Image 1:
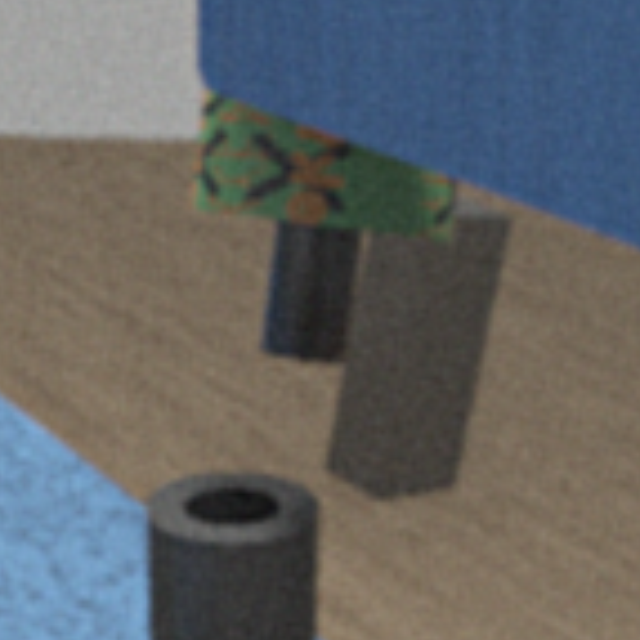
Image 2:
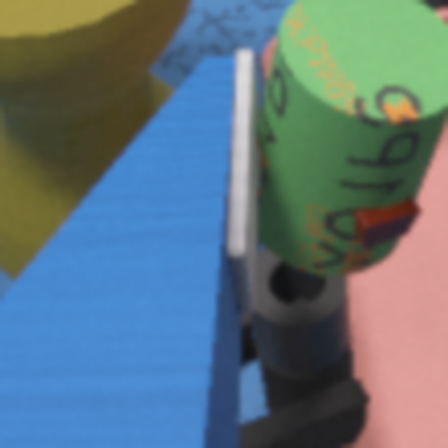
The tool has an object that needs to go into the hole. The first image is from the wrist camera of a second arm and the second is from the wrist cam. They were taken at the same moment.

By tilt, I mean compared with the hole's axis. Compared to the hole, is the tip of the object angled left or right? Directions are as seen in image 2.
Left.

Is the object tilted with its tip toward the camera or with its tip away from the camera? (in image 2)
It's tilted 2° with its tip away from the camera.

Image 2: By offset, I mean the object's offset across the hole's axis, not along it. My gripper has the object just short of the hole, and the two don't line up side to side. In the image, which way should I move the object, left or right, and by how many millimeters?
Left, 1.4 mm

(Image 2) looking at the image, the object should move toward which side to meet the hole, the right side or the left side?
the left side

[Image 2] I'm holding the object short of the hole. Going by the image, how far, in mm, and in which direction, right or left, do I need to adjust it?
1.4 mm, left

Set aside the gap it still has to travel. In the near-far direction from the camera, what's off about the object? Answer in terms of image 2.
It's too near the camera.

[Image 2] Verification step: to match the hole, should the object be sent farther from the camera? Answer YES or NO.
YES

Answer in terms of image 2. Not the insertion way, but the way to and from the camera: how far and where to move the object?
4.0 mm farther from the camera
